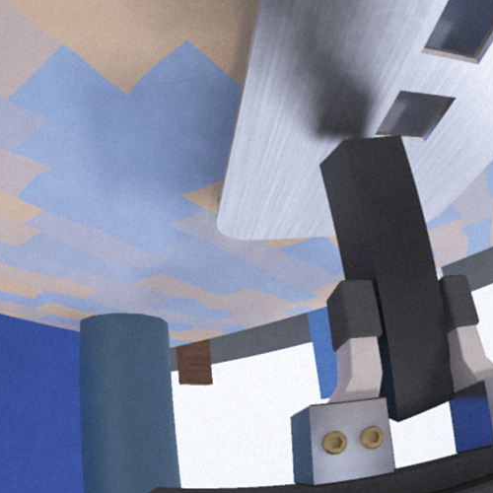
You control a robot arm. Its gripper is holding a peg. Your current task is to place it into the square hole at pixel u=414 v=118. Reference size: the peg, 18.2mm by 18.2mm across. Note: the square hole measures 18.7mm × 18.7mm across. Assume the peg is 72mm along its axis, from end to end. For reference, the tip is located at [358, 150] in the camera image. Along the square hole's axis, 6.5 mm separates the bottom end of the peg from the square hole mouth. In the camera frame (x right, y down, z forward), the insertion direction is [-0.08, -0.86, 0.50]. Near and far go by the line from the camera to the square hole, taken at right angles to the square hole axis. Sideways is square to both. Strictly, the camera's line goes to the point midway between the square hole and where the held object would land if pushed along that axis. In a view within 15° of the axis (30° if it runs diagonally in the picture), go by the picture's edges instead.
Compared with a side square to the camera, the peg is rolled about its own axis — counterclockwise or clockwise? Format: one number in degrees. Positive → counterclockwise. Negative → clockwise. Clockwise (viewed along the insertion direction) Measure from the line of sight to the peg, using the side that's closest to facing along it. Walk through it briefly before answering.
Across its tip, its midline runs from [330, 153] to [385, 147]
Square to the camera, that would run from [328, 159] to [389, 141]
So it's rolled about 31° clockwise
Answer: -31
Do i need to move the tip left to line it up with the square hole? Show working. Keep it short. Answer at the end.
Tip at [358, 150], square hole at [414, 118]
Gap along the axis ≈ 6.5 mm
Pushed straight in, it lands at [352, 132]
Its miss has a component of 62.4 px left
Scale that way ≈ 3.32 px/mm
Offset = 62.4 / 3.32 = 18.8 mm
Answer: no
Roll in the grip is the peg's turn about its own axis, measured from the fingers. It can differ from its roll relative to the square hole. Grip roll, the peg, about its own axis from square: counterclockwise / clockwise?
clockwise
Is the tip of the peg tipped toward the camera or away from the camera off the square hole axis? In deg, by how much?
toward, 17 degrees
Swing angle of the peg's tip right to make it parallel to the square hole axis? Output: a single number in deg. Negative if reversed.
-5
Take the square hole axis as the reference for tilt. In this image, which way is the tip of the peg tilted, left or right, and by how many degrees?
Right, 5 degrees
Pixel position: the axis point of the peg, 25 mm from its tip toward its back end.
[381, 237]
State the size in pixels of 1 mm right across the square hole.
3.2
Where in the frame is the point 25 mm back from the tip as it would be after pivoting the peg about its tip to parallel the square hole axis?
[385, 229]
